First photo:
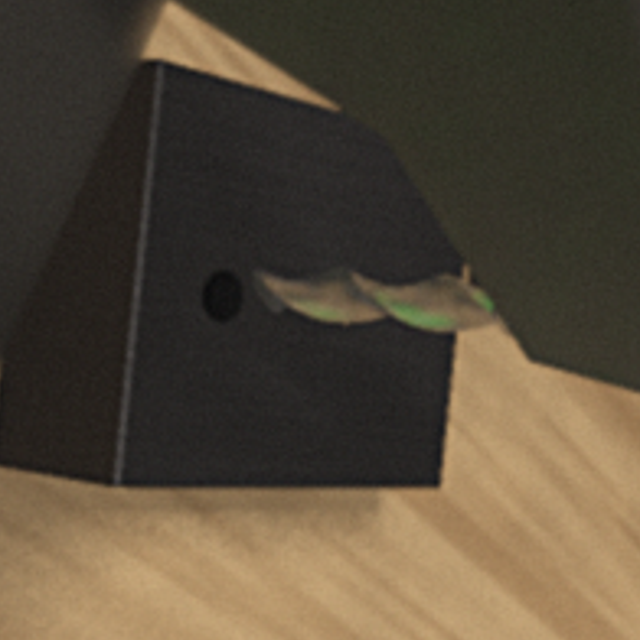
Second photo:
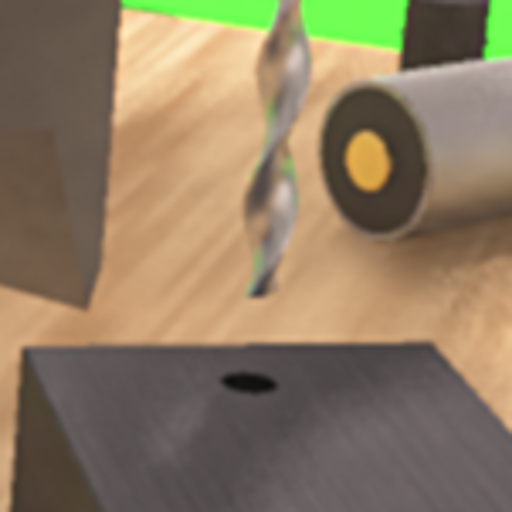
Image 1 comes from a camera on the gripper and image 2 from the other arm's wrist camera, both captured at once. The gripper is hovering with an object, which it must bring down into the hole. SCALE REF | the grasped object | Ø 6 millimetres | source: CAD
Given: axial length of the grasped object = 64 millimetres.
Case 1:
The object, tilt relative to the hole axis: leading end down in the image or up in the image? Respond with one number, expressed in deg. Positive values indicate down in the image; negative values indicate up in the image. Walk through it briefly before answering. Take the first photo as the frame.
Leading end at (266, 289)
30 mm back along its center line: (469, 305)
If it were straight, that would be at (469, 305)
The difference has a component of 0.0 px up in the image
At about 9.57 px/mm, that's 0.0 / 9.57 = 0.0 mm
Its back end leans asin(0.0 / 30) = 0° that way
So: 0
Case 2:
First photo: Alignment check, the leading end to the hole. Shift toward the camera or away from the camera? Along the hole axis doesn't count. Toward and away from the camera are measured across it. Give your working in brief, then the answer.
The first photo: leading end at (266, 289), hole at (223, 296)
The second photo: leading end at (261, 291), hole at (249, 383)
Let g be the gap along the axis, d the offset away from the first photo's camera, and s the offset downward in the first photo
s ≈ -1.2 mm
In the first photo it looks 4.7 mm out along the axis: 0.66 g + 0.75 d = 4.7
In the second photo it looks 10.0 mm out along the axis: 0.93 g - 0.35 d - 0.13 s = 10.0
Solving: g = 9.7 mm, d = -2.3 mm
So: away
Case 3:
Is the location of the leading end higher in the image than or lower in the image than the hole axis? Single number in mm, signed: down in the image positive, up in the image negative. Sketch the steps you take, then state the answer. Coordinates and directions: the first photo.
Leading end at (266, 289), hole at (223, 296)
Gap along the axis ≈ 9.7 mm
Pushed straight in, it lands at (208, 284)
Its miss has a component of 10.3 px up in the image
Scale that way ≈ 8.47 px/mm
Offset = 10.3 / 8.47 = 1.2 mm
So: -1.2
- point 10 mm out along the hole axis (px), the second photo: (257, 296)
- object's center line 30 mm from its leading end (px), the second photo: (287, 24)
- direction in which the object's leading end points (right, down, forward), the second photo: [-0.09, 0.96, 0.27]
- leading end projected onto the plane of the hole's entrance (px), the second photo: (253, 374)
